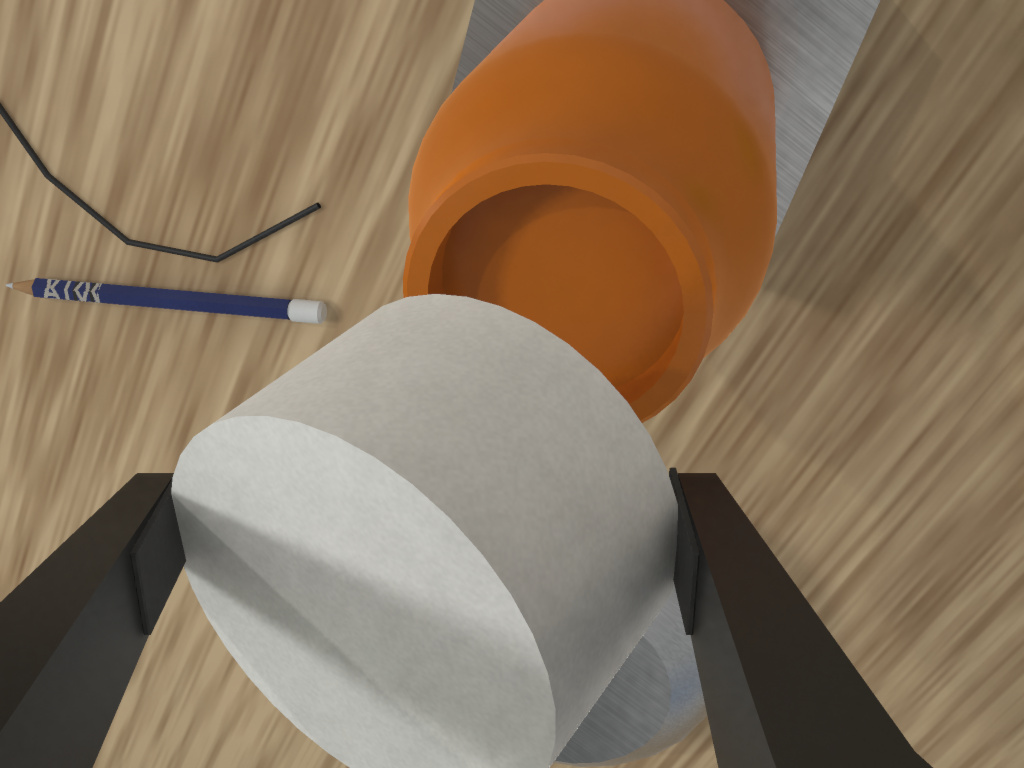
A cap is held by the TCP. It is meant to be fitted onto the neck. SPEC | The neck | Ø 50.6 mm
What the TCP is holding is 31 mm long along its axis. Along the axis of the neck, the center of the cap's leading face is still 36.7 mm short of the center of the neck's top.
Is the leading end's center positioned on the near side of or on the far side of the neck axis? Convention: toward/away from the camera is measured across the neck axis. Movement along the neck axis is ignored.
Far side
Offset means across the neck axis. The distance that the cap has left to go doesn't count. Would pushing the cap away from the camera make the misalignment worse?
Yes
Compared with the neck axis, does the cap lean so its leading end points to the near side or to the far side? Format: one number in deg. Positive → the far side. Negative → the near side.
-11
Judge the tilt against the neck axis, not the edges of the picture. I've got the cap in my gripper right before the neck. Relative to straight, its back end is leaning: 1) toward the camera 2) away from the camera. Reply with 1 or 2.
2
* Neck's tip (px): (552, 309)
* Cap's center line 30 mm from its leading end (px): (354, 618)
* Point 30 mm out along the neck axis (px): (516, 400)
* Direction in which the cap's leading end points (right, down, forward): [0.53, -0.47, 0.70]
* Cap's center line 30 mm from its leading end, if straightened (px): (436, 627)
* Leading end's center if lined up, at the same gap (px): (506, 425)
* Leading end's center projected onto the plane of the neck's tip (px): (541, 358)
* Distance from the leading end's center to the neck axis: 9 mm
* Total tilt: 21°
